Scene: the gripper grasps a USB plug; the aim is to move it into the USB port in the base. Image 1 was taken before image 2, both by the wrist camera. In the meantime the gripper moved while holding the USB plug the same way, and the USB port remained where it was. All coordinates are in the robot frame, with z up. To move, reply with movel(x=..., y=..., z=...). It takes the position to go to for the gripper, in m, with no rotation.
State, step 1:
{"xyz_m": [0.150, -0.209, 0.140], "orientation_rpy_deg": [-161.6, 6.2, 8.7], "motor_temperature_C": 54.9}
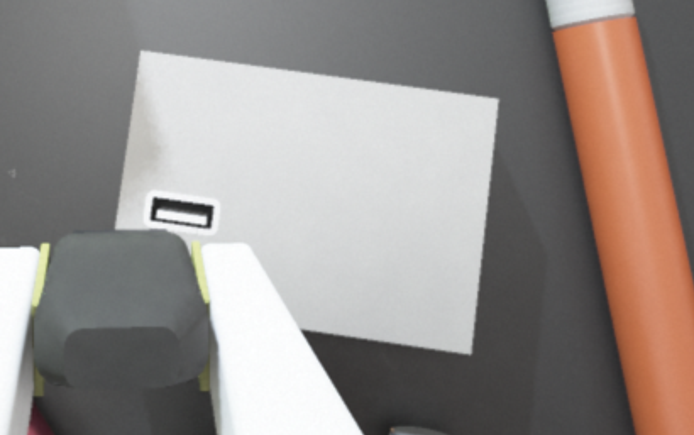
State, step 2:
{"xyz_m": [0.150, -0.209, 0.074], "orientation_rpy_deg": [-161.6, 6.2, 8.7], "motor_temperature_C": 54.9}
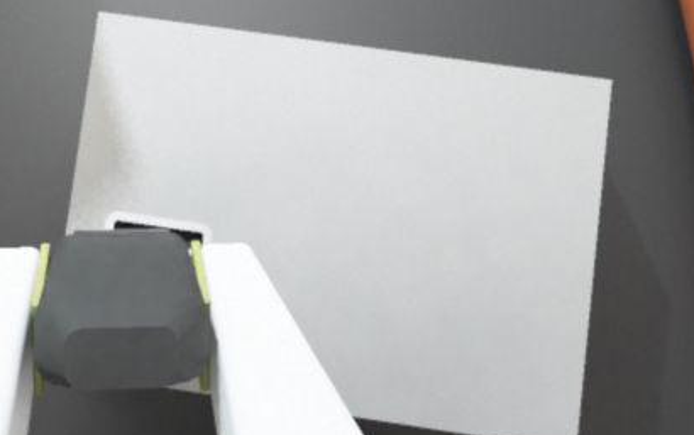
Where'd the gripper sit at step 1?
[0.150, -0.209, 0.140]
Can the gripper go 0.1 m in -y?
movel(x=0.150, y=-0.309, z=0.074)
